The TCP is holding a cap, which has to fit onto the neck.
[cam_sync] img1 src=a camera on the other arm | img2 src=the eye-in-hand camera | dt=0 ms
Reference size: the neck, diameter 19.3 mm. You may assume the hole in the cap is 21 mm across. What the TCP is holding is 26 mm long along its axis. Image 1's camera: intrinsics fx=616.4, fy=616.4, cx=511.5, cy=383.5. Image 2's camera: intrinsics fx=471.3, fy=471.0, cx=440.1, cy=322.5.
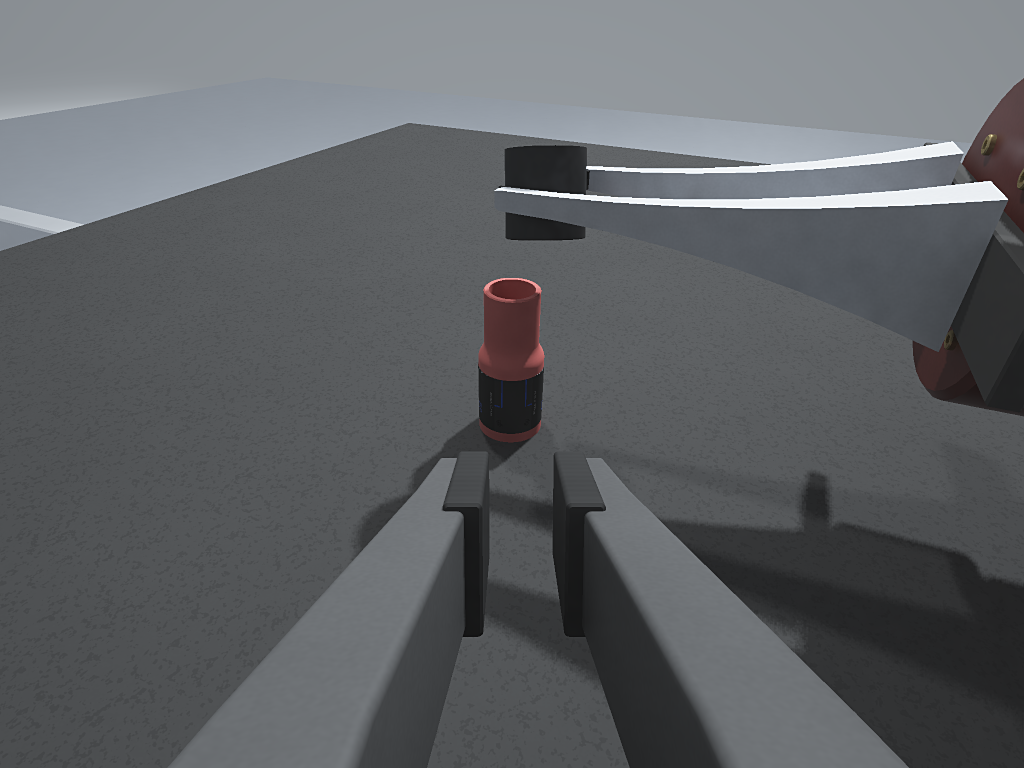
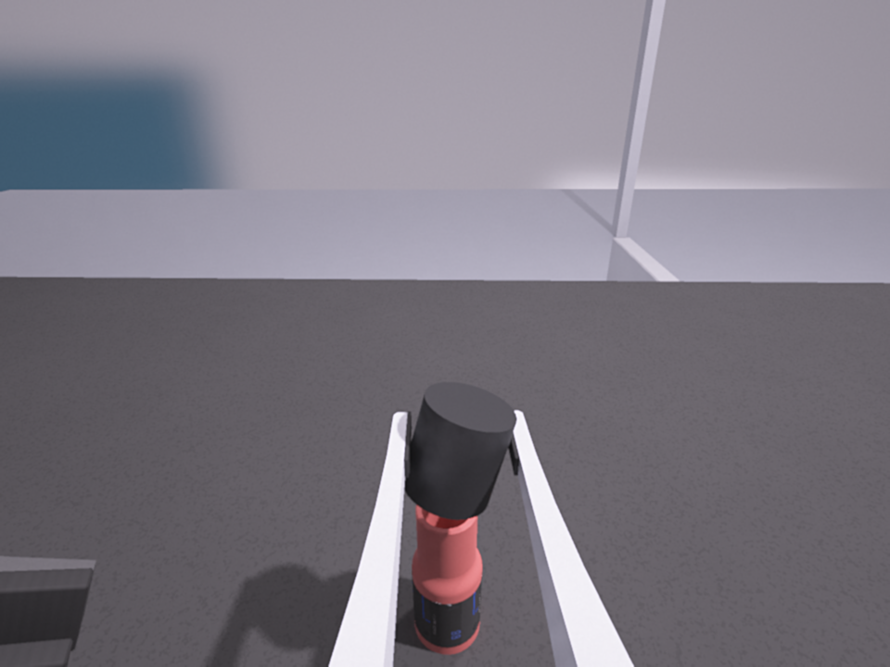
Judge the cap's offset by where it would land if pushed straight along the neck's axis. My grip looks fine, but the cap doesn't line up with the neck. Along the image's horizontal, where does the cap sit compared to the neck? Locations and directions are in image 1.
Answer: To the right of it.
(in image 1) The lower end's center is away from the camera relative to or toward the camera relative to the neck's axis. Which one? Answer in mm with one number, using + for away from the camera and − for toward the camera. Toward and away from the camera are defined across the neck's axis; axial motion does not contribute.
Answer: -4.2
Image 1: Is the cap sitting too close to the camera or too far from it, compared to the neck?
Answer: Too close
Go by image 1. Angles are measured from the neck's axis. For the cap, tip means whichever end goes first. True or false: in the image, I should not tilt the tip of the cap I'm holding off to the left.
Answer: False
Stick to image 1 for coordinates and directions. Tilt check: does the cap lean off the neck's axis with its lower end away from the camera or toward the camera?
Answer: Toward
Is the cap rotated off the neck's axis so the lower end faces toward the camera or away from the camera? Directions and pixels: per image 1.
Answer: Toward
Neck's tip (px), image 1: [512, 289]
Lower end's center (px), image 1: [545, 238]
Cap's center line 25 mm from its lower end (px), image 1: [545, 152]
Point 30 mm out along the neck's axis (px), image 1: [514, 199]
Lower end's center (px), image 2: [445, 487]
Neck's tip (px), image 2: [446, 507]
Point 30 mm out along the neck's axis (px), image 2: [446, 431]
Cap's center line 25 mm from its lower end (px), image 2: [469, 408]
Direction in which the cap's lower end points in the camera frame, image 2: [-0.25, 0.92, 0.30]
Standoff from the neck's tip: 19.4 mm
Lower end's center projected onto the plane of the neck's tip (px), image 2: [445, 537]
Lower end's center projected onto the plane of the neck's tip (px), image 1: [542, 295]
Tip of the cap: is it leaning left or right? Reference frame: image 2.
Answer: Left.
